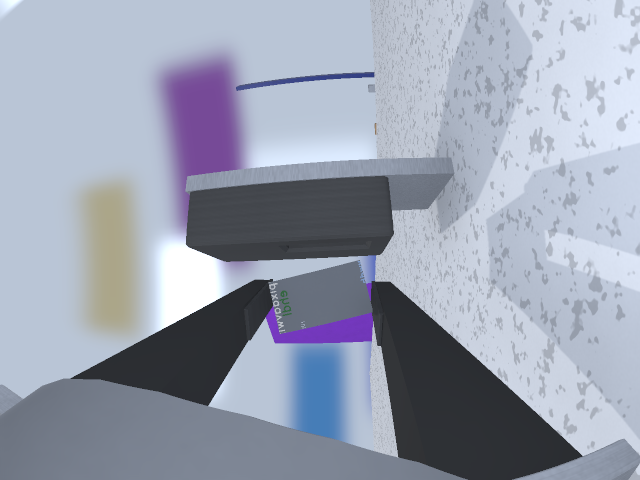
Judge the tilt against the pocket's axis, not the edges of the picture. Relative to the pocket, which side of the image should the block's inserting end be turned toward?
Right
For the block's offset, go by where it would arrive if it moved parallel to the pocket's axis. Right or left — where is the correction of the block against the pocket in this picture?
Right
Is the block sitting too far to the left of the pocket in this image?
Yes
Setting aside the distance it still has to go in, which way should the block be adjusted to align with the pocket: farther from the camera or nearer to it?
Farther
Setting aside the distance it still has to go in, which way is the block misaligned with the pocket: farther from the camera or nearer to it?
Nearer
